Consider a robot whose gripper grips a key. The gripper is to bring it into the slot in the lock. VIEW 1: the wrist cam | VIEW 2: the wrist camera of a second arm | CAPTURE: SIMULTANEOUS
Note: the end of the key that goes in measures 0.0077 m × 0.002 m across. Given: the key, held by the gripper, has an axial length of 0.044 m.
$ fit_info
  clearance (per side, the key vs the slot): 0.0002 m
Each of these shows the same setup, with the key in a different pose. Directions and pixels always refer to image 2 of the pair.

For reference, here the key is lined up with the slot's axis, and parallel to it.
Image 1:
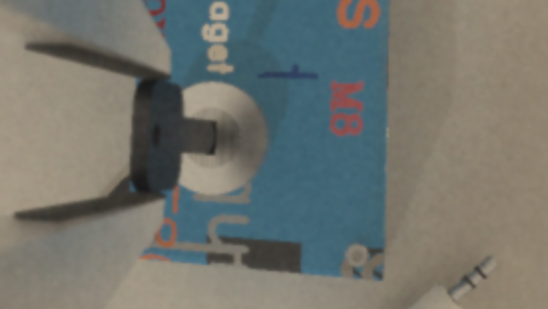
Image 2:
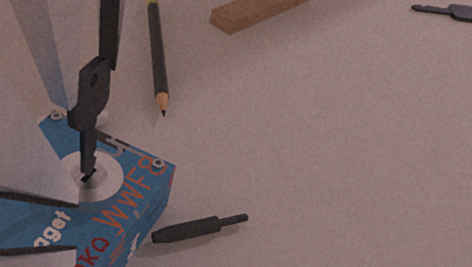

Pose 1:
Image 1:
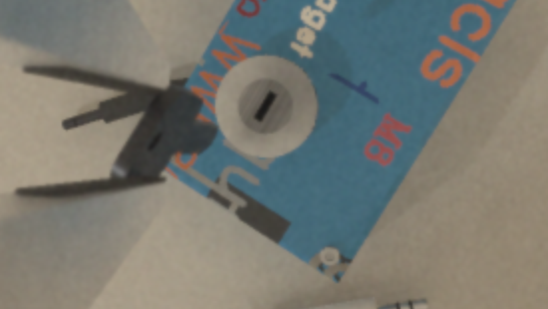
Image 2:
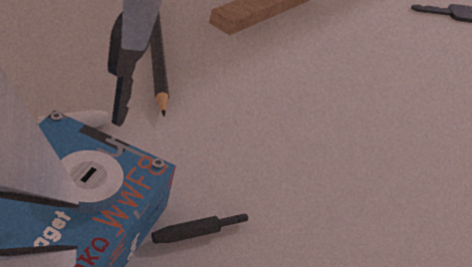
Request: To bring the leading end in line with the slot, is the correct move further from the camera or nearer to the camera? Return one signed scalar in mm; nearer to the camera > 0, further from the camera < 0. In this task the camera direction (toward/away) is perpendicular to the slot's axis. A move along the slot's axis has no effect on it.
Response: +6.8

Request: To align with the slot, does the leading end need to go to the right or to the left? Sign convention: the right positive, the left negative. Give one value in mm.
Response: -10.0

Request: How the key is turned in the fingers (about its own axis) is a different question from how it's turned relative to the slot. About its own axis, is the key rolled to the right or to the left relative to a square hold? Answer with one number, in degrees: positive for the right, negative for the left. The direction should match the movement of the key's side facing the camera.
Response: -30.7

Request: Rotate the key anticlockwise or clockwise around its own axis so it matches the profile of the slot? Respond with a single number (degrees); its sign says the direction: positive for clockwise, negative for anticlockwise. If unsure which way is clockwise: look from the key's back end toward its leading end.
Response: -1.0

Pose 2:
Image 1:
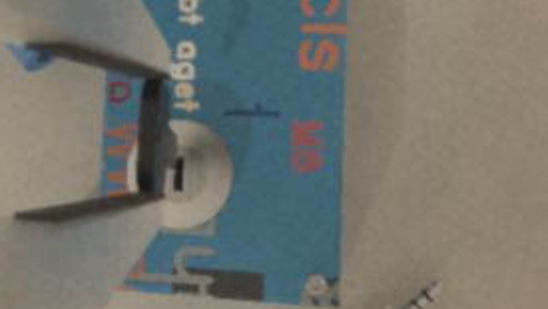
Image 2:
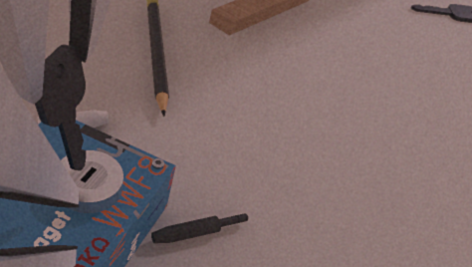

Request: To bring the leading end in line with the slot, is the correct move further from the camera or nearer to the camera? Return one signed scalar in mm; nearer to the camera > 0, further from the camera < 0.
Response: -3.8

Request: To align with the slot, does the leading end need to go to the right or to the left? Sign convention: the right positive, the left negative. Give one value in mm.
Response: +2.8

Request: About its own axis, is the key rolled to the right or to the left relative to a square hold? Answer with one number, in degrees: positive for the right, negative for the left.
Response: -0.4

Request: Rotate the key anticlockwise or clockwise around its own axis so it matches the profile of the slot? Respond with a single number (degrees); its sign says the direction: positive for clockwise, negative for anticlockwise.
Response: 0.0

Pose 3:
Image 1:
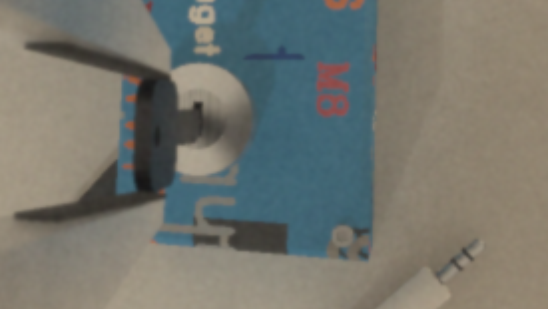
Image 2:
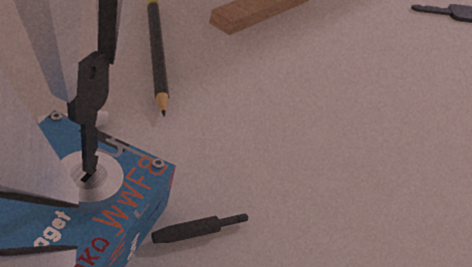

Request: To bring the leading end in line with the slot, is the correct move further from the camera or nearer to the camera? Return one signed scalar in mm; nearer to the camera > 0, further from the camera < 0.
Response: +1.2

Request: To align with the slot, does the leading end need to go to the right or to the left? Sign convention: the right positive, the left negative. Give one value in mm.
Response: -0.9

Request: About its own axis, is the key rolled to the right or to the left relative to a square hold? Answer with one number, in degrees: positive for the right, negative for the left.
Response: +0.2

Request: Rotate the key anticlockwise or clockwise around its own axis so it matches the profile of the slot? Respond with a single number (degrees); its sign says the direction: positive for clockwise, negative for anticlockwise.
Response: 0.0
